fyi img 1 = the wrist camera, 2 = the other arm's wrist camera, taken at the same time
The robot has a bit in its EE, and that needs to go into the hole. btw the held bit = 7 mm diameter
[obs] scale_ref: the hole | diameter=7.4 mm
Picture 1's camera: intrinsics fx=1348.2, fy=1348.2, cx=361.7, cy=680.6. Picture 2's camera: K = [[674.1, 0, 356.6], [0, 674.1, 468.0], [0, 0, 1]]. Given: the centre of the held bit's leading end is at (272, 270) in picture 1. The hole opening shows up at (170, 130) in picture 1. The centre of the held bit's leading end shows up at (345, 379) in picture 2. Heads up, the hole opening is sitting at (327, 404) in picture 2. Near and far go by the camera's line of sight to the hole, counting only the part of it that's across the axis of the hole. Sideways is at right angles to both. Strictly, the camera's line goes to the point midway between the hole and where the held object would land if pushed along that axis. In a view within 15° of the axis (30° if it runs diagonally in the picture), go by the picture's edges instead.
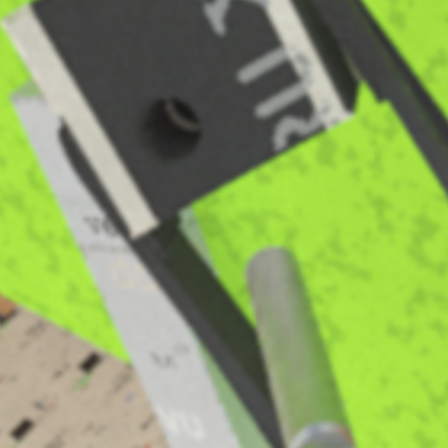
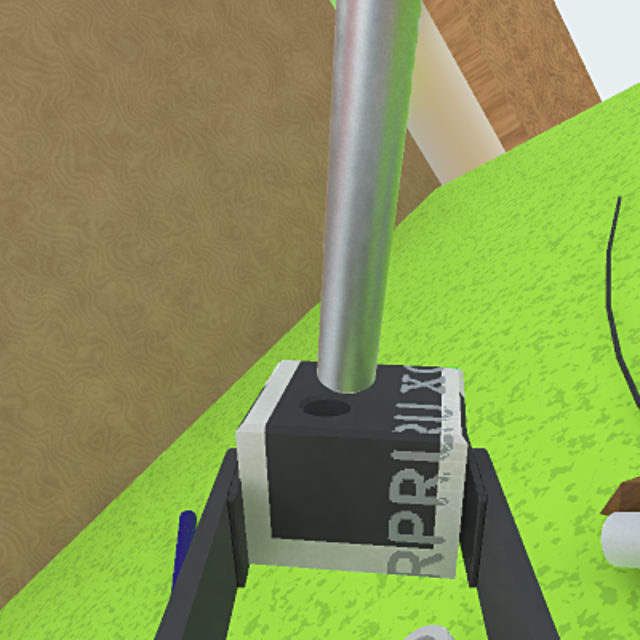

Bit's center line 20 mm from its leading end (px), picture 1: (295, 352)
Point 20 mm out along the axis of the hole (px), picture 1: (143, 168)
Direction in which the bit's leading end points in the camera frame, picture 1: [-0.18, -0.68, 0.71]
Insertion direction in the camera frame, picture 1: [0.04, -0.55, 0.83]
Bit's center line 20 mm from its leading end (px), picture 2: (360, 217)
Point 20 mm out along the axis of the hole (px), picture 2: (324, 272)
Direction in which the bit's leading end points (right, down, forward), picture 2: [-0.08, 0.72, 0.69]
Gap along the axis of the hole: 11.5 mm
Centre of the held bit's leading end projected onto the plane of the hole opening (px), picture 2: (346, 463)
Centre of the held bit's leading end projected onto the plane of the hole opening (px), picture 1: (280, 244)
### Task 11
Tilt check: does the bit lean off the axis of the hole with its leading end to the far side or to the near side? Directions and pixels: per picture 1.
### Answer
Near side
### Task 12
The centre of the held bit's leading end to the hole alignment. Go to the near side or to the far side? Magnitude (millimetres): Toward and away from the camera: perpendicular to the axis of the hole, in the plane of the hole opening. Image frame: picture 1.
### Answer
5.6 mm to the near side
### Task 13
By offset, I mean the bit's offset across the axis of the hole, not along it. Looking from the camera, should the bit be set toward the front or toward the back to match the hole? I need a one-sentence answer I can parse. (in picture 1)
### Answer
It should be set toward the front.
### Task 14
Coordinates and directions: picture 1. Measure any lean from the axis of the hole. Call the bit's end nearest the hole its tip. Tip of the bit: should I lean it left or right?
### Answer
Right.
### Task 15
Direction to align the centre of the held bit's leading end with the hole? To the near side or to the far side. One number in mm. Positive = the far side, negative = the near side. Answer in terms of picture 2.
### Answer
+19.1
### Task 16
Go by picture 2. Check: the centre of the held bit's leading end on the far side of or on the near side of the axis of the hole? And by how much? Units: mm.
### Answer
19.1 mm to the near side
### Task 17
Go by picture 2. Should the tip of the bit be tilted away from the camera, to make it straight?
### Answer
No
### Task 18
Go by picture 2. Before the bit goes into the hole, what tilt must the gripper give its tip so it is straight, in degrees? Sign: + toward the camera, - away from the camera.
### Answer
+15.2°
